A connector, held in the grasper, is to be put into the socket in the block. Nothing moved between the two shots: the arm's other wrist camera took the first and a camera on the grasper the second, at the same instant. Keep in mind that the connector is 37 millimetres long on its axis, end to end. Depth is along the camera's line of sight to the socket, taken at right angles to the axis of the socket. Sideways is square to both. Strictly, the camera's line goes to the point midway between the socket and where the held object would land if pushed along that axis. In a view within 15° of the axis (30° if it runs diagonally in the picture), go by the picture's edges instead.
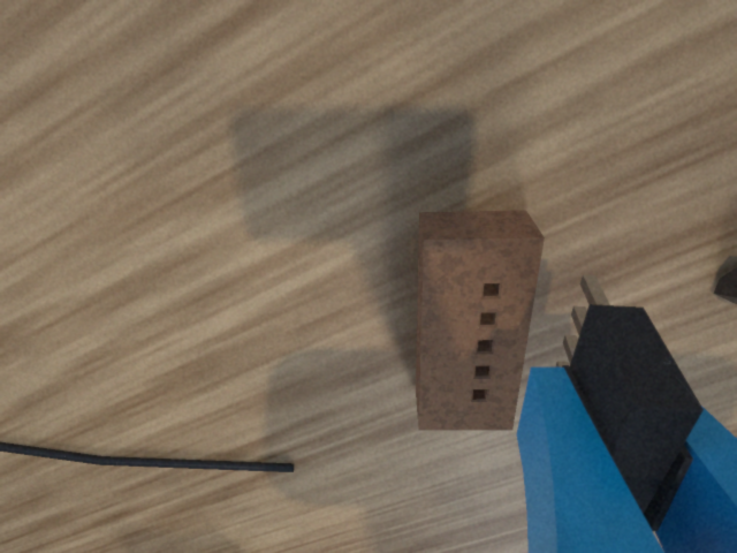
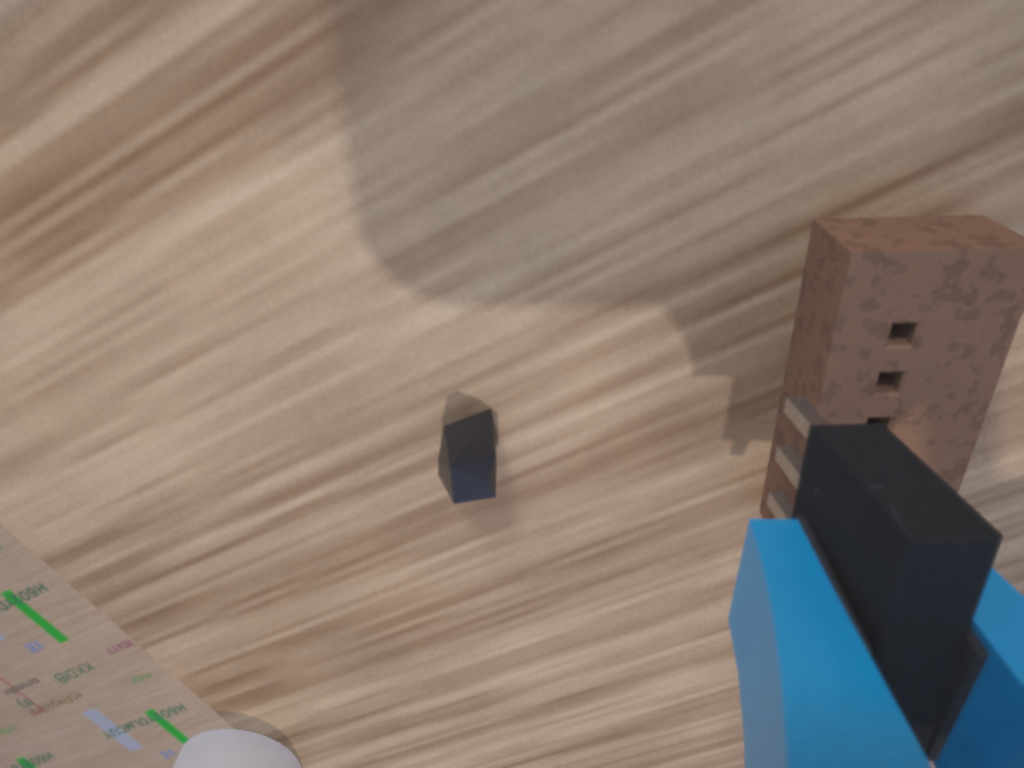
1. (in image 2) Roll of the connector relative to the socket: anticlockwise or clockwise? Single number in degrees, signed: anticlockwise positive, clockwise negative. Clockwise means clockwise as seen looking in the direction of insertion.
-2
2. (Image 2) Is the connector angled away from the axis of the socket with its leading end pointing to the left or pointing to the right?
Left
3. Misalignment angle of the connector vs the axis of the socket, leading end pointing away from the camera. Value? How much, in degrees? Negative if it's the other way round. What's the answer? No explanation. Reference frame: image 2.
1
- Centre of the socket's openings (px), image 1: (485, 347)
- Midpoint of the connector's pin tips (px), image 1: (569, 339)
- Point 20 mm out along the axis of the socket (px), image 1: (502, 407)
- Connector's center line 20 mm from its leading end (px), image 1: (595, 411)
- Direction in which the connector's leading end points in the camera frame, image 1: [0.10, -0.57, 0.82]
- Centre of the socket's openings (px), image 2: (877, 428)
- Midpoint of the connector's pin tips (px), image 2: (775, 497)
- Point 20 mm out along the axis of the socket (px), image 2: (942, 513)
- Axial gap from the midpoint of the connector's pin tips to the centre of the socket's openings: 0.0071 m
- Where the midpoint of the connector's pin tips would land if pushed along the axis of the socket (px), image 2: (762, 469)
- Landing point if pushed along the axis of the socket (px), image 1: (559, 320)
